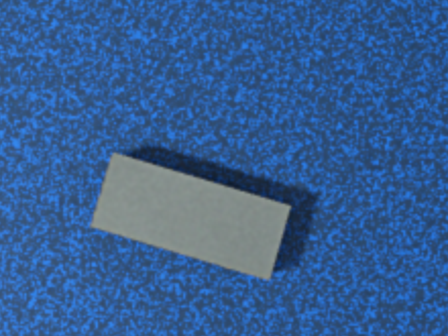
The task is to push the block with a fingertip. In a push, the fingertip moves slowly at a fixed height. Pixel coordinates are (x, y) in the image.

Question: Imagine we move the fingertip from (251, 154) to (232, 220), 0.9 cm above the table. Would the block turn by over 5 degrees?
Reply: Yes.

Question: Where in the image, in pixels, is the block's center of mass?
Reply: (186, 216)

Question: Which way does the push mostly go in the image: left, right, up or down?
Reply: down
